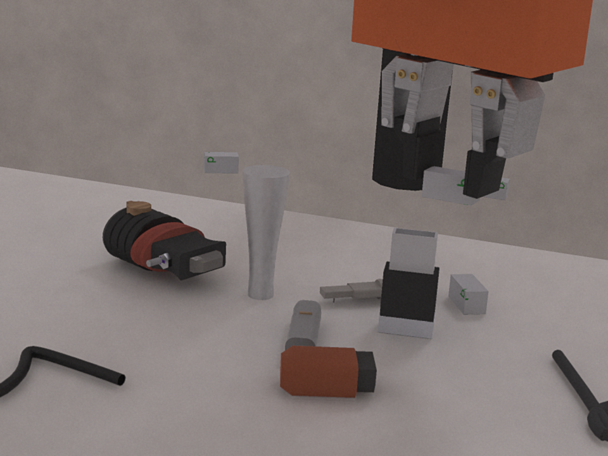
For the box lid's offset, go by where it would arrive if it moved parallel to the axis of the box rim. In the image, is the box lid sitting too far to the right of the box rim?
Yes
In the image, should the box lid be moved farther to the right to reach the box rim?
No
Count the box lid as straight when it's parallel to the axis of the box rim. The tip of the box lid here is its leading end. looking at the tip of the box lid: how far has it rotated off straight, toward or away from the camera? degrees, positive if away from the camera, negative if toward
-3°
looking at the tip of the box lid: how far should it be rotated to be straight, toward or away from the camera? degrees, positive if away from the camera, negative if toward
+3°
